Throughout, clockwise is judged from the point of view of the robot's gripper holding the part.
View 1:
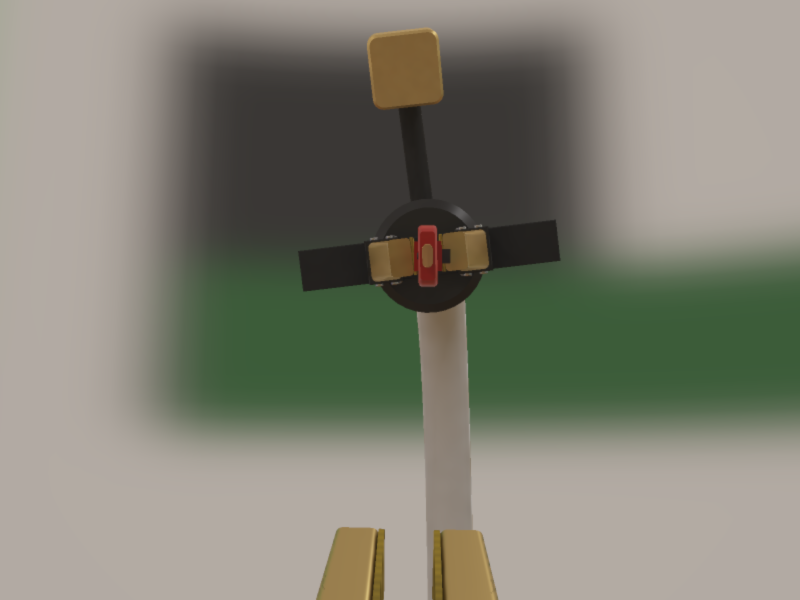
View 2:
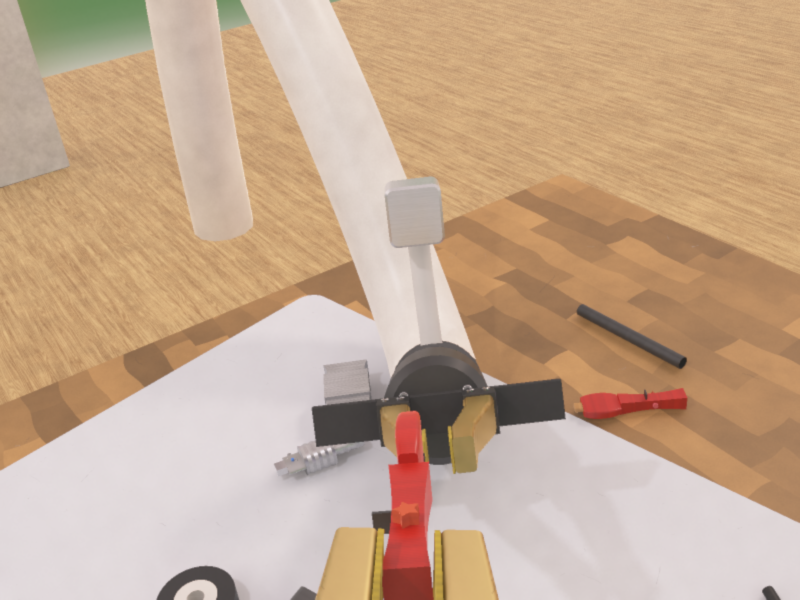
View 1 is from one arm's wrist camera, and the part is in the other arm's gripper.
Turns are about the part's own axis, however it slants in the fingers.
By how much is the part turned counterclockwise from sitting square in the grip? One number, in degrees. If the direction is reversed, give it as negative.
6
